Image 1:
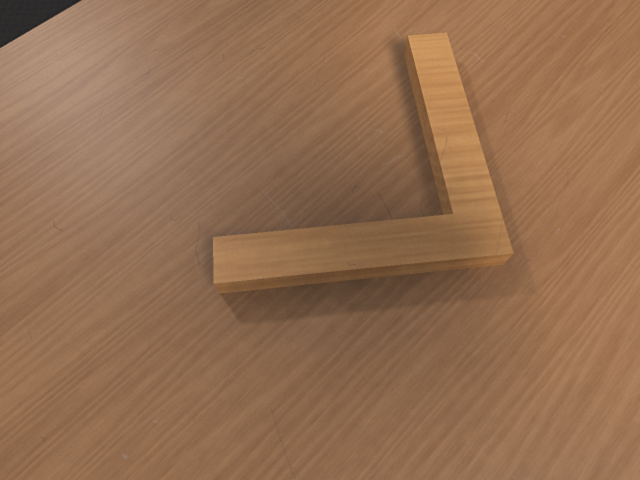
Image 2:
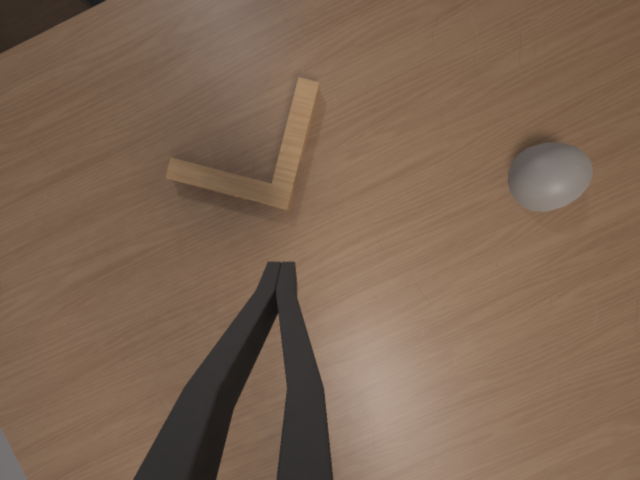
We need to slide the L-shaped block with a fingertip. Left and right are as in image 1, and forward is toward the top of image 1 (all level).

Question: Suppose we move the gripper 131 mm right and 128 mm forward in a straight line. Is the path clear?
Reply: Yes
